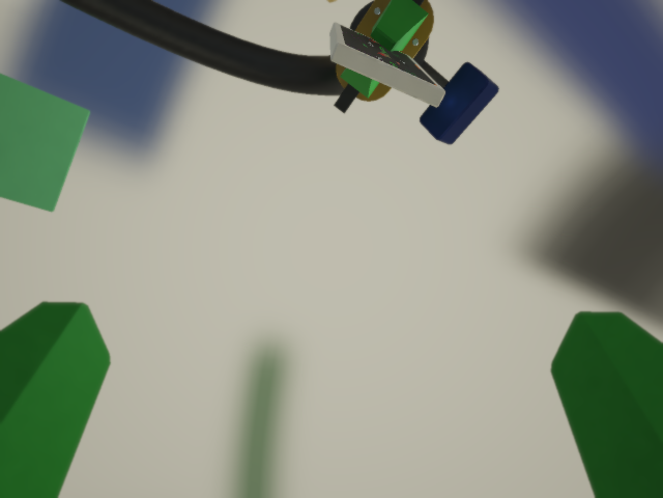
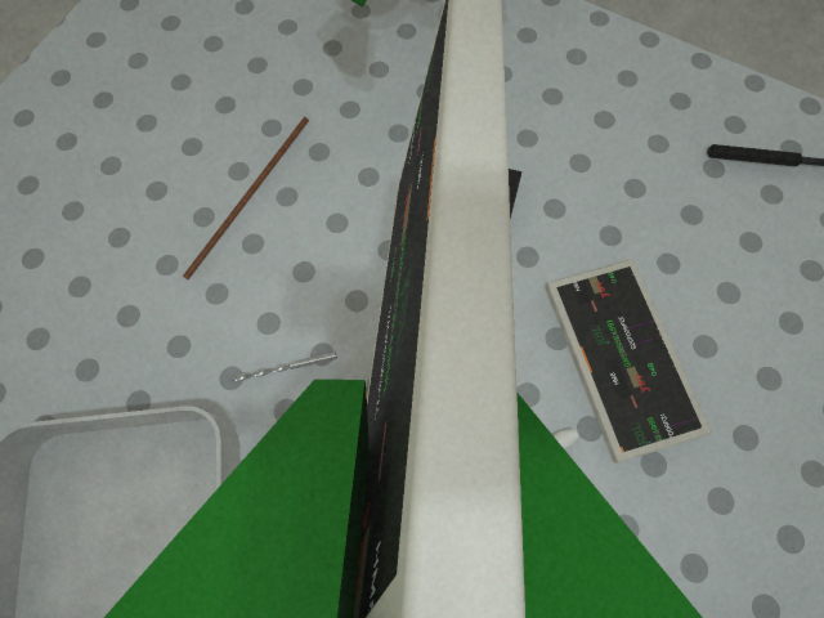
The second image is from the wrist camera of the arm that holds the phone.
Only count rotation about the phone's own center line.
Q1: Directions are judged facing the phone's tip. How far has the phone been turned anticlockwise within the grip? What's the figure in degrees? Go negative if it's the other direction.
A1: 12

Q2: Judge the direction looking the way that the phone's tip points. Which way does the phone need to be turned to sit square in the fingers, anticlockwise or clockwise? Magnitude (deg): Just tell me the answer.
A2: 12 deg anticlockwise

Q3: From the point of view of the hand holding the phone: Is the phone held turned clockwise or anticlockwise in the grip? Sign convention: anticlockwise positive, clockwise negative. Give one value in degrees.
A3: -12

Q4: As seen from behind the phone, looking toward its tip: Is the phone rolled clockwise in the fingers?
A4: yes
